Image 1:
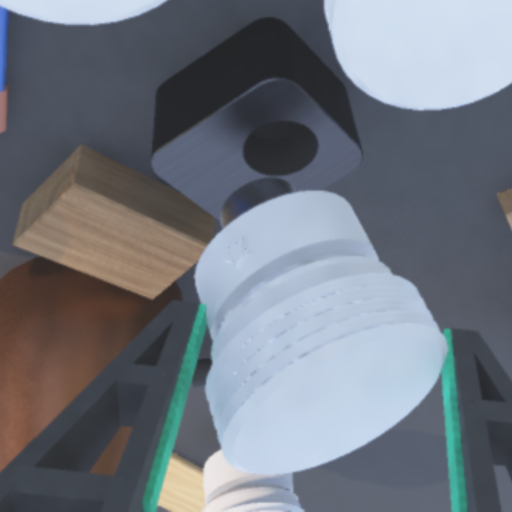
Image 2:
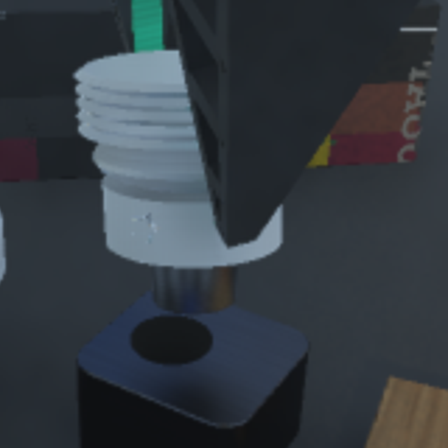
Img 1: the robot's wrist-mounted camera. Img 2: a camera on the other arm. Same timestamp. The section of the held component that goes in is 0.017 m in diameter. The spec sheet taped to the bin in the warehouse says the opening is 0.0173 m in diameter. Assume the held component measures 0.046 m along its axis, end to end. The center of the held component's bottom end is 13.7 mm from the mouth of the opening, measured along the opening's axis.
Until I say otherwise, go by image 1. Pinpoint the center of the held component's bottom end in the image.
(257, 205)
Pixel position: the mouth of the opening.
(280, 149)
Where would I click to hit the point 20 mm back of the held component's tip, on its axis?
(290, 282)
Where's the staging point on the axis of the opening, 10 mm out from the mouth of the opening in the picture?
(285, 181)
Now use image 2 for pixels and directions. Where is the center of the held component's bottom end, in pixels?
(195, 298)
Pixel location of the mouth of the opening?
(171, 339)
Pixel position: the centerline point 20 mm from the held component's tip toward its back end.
(192, 201)
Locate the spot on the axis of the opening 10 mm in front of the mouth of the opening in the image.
(172, 299)
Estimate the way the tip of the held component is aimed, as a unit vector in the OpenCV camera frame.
[0.01, 0.94, 0.35]
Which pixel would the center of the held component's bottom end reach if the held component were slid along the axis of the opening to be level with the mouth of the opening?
(193, 354)
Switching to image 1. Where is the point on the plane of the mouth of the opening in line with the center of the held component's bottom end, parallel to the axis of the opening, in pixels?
(253, 159)
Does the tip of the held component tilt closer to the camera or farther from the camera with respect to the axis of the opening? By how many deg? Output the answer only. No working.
3° closer
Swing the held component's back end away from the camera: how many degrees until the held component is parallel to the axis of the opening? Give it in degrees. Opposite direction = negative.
-3
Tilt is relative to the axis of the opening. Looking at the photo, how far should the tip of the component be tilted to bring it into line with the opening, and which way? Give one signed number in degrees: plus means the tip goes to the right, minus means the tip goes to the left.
14°
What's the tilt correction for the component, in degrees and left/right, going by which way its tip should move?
14° right
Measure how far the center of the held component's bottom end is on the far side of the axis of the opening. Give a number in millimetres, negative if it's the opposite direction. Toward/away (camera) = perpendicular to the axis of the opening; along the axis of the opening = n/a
2.0
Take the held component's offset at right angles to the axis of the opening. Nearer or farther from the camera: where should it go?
nearer
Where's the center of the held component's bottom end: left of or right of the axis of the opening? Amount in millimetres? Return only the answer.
6.3 mm left
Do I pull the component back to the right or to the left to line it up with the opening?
right
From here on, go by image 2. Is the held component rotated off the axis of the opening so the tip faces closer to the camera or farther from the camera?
closer
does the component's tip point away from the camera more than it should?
no
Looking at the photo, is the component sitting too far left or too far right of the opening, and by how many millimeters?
Too far right, 4.6 mm
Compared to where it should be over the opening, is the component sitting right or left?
right
